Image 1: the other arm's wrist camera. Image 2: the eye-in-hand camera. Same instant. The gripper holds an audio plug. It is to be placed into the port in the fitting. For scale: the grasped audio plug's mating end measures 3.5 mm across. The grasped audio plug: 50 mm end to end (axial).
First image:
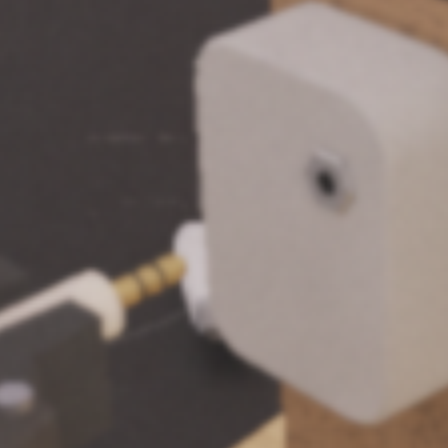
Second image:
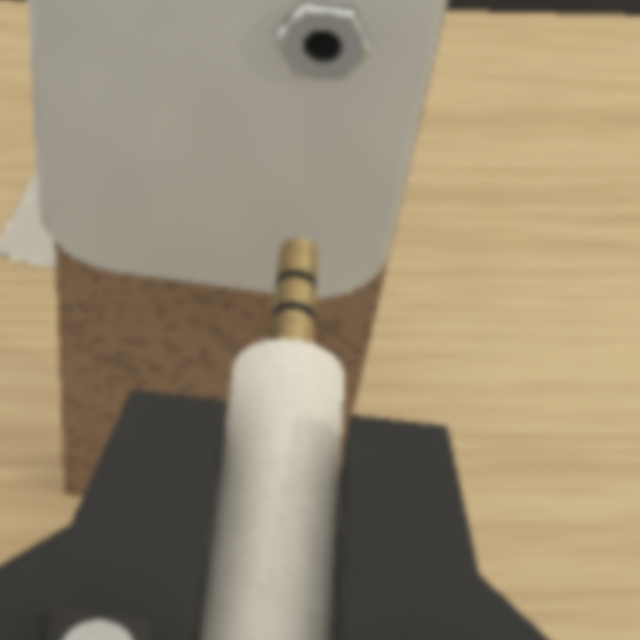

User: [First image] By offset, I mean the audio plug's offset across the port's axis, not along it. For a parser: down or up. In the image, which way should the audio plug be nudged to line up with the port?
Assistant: up

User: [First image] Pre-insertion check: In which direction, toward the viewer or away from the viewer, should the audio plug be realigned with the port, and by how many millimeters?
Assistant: Toward the viewer, 1.3 mm
